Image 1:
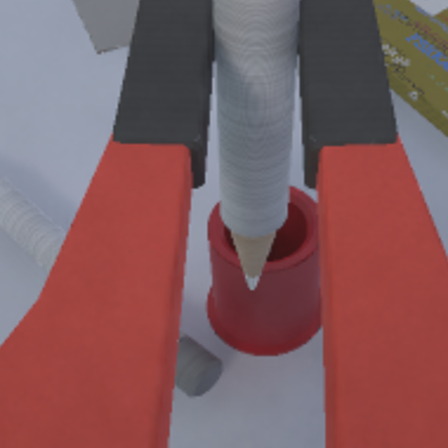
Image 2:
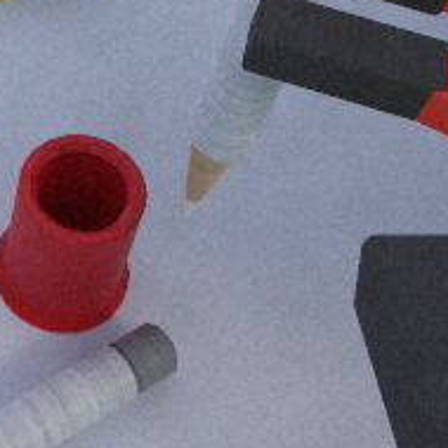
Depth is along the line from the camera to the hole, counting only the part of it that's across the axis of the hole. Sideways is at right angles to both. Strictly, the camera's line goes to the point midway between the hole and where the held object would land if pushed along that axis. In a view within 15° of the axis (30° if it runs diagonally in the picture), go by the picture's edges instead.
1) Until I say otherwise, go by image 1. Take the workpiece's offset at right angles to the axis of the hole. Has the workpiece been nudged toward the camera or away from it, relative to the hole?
Toward it
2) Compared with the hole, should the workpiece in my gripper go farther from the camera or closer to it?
It should go farther from the camera.
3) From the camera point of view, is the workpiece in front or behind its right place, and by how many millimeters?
In front, 18.5 mm
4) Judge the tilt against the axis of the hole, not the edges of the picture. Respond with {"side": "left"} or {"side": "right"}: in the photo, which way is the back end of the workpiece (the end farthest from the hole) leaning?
{"side": "right"}
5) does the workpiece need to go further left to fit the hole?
no
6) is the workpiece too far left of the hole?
yes
